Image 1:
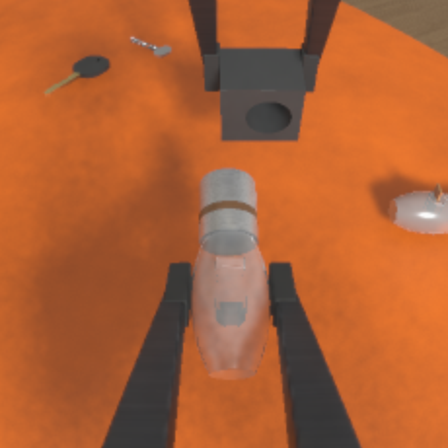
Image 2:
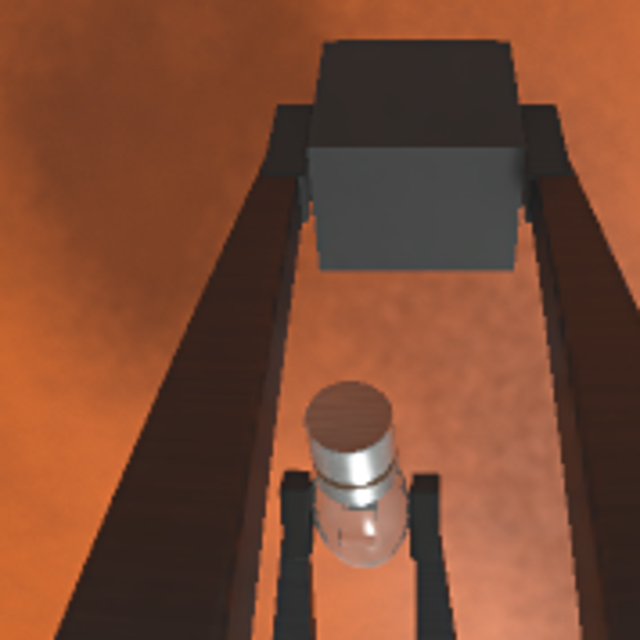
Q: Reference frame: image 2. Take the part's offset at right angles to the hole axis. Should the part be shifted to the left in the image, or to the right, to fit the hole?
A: It should be shifted to the right.

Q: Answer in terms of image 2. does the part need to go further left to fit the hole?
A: no

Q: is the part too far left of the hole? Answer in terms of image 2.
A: yes

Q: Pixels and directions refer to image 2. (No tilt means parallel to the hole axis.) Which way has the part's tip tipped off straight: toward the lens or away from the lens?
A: Toward the lens, by 3°.

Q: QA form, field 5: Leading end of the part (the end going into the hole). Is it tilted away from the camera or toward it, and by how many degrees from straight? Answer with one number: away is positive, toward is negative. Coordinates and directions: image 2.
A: -3°

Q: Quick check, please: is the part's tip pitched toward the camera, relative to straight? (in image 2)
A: Yes

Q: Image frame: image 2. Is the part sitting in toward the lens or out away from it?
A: in
